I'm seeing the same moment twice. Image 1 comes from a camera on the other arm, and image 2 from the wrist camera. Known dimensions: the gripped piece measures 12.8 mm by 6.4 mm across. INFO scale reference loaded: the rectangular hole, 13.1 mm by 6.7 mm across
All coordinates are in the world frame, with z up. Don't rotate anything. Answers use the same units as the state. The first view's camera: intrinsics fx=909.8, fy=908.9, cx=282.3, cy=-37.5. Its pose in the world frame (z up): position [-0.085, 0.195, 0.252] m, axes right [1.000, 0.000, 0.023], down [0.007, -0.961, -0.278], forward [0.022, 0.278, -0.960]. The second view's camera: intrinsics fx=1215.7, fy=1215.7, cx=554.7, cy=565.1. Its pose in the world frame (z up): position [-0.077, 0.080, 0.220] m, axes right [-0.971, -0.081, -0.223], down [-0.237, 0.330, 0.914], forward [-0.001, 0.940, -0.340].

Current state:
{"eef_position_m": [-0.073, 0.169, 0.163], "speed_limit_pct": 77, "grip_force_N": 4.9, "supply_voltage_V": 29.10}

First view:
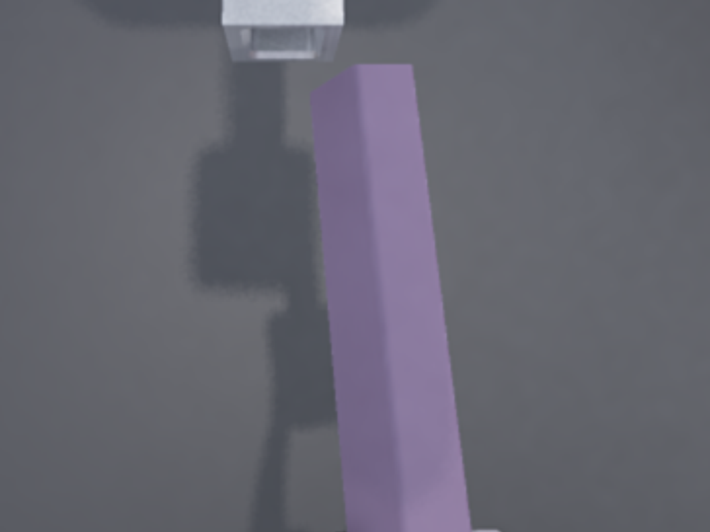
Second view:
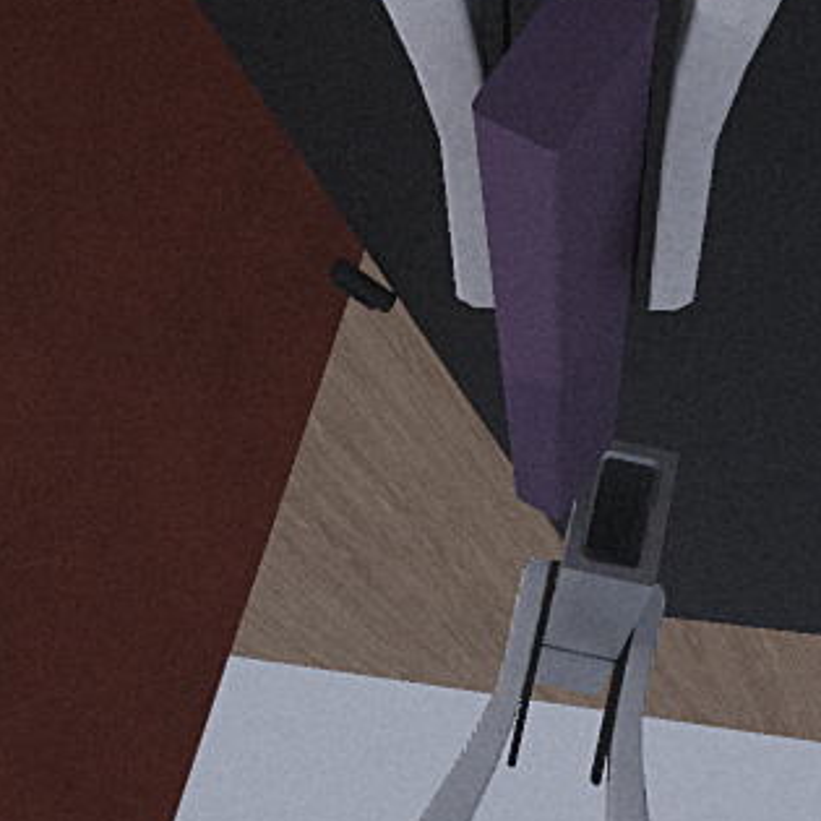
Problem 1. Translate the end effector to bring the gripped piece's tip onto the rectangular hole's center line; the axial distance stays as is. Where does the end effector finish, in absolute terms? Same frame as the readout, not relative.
[-0.081, 0.169, 0.165]

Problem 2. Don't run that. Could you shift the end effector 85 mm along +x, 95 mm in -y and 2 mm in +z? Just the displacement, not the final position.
[0.085, -0.095, 0.002]
